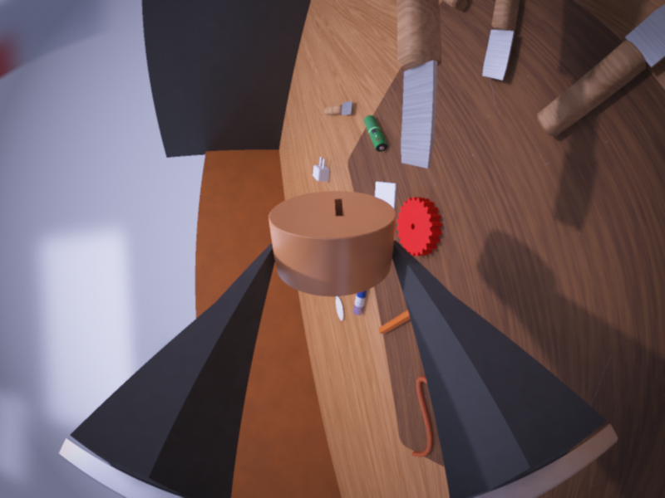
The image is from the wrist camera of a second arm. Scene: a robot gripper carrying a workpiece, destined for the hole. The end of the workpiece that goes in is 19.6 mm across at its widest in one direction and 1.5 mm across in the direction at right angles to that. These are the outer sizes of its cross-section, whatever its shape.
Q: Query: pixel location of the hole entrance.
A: (339, 206)

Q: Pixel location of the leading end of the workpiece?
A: (414, 165)

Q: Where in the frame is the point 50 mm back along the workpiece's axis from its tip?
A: (418, 34)

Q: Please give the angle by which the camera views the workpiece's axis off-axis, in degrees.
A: 87°

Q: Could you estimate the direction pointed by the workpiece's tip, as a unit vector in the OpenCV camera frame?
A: [-0.03, 0.92, 0.39]

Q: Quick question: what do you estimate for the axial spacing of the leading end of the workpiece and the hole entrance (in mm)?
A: 23.0 mm

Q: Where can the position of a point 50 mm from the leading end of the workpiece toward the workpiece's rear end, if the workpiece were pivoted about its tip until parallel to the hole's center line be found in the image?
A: (416, 27)

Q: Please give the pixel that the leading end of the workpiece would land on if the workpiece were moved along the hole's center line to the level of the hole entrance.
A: (409, 224)

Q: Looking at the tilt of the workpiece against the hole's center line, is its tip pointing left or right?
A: Left

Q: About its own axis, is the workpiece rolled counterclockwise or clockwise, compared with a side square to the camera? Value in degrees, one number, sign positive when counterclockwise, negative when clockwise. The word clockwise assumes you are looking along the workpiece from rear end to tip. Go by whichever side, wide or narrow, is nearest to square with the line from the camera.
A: 32

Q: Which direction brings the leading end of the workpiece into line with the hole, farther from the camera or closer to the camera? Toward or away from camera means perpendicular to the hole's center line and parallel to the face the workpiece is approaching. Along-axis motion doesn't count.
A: Farther

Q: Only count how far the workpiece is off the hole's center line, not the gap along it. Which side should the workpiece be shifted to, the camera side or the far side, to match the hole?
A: The far side, 15.4 mm.

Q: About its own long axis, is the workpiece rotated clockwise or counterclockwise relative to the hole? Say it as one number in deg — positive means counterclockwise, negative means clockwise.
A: 13

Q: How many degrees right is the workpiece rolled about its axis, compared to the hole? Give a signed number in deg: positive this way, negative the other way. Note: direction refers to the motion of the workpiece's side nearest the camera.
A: 13

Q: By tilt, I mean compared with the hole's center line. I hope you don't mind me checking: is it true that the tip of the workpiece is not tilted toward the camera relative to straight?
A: No
